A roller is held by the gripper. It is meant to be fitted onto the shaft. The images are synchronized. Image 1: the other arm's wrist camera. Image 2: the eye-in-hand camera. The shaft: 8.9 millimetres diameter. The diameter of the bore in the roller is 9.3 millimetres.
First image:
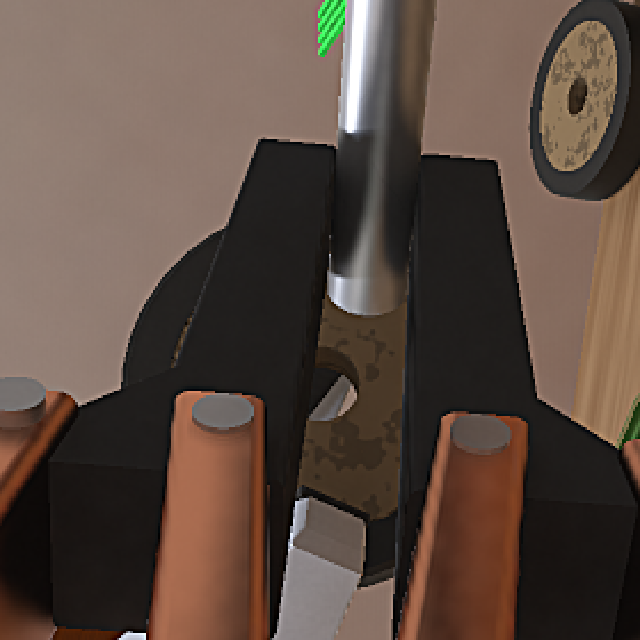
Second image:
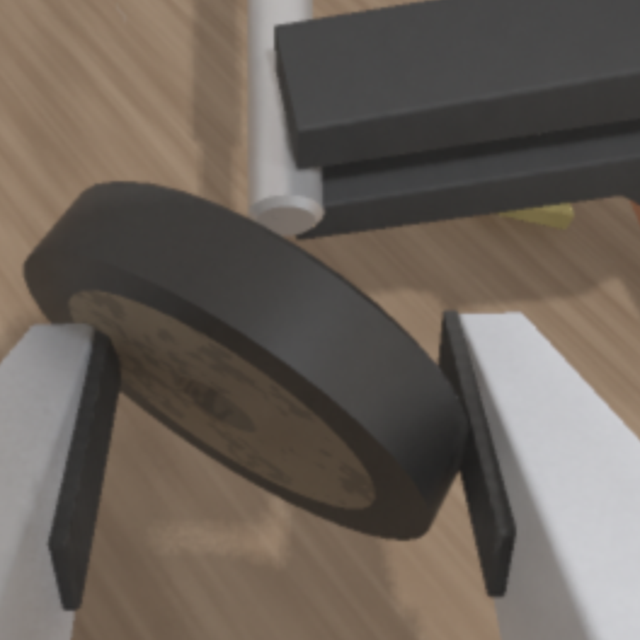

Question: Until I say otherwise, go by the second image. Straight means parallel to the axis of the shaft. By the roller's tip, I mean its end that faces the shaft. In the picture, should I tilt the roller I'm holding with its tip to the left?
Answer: Yes
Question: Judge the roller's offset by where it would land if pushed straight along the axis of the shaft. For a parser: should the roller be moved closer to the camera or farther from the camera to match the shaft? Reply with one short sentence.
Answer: It should be moved farther from the camera.
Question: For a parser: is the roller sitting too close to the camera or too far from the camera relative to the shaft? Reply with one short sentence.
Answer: It is too close to the camera.
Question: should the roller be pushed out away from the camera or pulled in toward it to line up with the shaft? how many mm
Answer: pushed out away from the camera, 5 mm
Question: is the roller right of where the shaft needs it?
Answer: no
